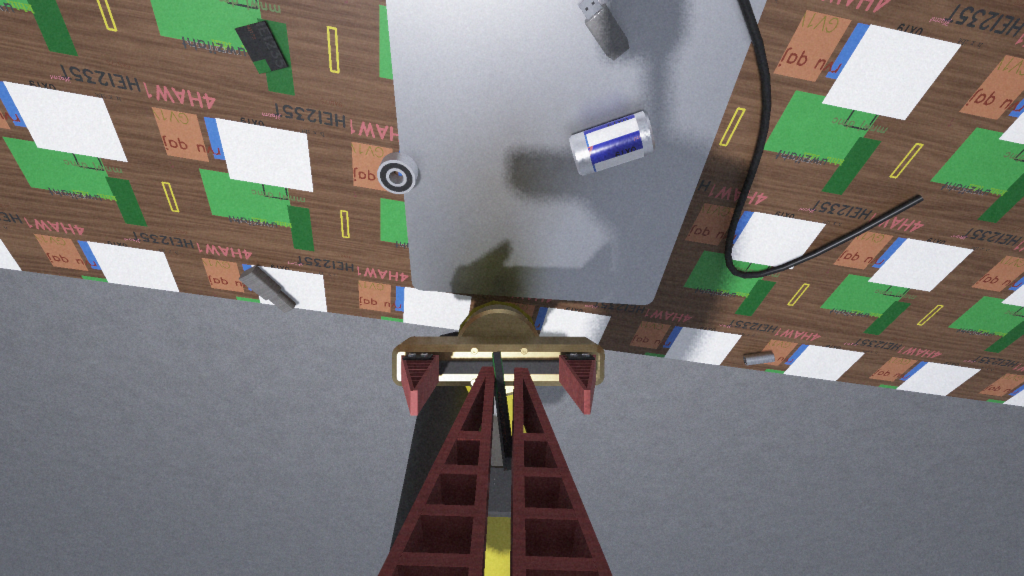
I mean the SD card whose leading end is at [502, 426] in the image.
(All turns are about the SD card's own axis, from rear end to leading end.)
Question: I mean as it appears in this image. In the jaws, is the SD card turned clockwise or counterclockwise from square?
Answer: counterclockwise

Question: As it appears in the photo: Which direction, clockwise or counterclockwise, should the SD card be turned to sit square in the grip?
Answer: clockwise
